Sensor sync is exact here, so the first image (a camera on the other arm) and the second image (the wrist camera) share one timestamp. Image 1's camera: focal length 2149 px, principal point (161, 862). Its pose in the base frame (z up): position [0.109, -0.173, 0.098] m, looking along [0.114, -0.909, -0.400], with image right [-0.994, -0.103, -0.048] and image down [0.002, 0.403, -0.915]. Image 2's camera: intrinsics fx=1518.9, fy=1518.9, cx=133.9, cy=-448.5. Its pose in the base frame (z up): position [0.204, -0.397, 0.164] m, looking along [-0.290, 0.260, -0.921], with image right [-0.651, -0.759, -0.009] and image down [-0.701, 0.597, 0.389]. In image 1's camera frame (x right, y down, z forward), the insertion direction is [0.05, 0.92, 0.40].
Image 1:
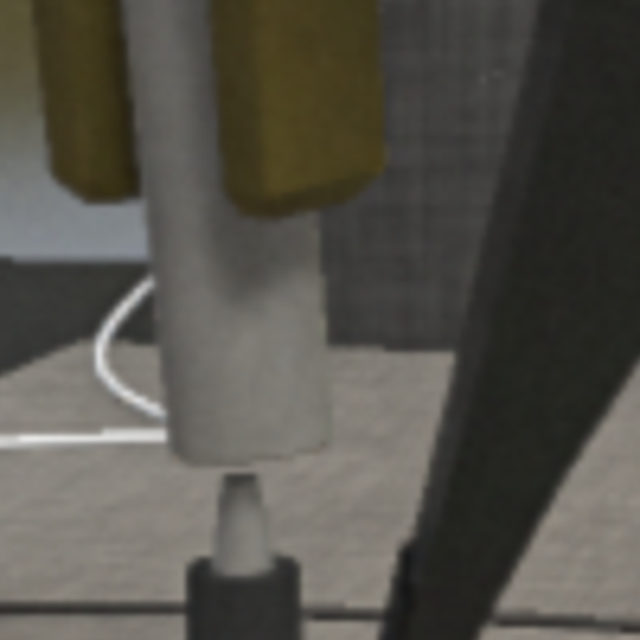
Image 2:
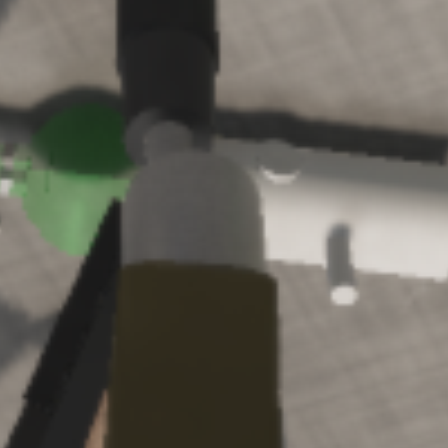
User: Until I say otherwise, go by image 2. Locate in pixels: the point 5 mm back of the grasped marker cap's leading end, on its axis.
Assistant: (194, 246)
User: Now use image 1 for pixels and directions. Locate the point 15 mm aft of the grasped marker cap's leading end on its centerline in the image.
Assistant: (232, 240)
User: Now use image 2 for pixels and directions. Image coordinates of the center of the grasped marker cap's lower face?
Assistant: (192, 205)
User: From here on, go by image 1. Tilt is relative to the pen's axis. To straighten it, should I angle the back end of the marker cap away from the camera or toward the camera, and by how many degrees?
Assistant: Toward the camera, 3 degrees
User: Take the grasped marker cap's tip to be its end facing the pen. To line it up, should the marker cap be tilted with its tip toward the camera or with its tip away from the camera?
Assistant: Tilt it 3° with its tip away from the camera.
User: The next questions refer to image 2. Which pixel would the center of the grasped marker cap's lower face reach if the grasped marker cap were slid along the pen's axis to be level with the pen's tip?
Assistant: (192, 190)
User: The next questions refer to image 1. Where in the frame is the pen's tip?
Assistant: (239, 477)
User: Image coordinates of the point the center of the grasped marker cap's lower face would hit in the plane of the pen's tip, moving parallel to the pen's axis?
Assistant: (251, 470)
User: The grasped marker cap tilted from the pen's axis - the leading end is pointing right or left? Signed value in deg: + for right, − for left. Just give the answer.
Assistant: 3
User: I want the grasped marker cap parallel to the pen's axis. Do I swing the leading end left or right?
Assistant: Left
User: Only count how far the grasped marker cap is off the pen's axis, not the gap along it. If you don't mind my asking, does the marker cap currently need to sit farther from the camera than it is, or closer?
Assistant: closer
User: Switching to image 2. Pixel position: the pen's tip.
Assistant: (169, 196)
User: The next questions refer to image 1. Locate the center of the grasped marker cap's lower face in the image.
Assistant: (251, 449)
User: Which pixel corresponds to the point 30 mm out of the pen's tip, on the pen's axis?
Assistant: (225, 43)
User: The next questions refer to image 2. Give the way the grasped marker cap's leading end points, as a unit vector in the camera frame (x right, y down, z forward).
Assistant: [0.01, -0.31, 0.95]
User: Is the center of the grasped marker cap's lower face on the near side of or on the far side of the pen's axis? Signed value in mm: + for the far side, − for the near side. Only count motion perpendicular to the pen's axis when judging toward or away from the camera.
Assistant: -0.7
